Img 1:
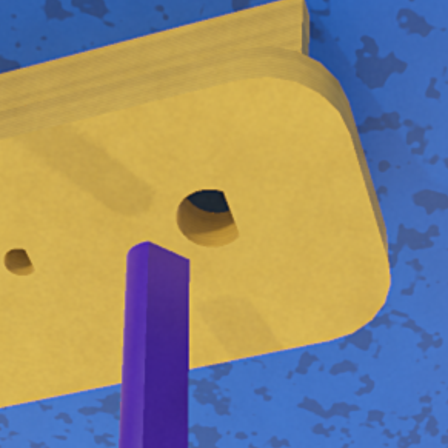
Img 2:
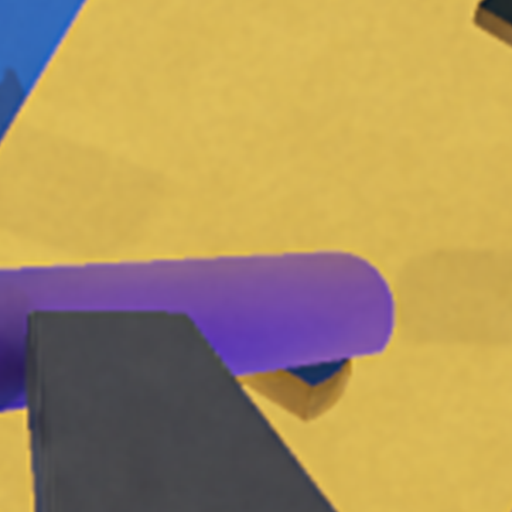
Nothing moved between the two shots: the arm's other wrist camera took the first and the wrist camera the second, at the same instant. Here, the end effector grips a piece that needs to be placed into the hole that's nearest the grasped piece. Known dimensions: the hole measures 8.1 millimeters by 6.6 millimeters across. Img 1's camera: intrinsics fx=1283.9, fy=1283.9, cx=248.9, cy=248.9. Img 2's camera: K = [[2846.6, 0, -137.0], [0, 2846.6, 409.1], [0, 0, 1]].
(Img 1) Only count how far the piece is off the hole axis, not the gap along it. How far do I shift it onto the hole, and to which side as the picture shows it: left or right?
5.3 mm to the right
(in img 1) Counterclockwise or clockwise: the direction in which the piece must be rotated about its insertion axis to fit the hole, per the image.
clockwise
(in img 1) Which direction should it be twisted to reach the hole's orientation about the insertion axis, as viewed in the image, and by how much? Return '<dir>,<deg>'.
clockwise,32
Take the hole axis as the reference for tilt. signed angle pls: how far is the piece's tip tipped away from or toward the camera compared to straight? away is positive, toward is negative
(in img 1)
-20°
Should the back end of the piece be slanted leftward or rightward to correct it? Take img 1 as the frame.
It should be slanted leftward.
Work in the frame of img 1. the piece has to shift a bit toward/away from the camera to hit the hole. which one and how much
toward, 2.2 mm
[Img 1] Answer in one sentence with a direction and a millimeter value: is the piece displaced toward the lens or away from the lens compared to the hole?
It is displaced 2.2 mm away from the lens.
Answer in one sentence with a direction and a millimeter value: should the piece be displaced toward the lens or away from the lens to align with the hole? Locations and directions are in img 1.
It should be displaced 2.2 mm toward the lens.
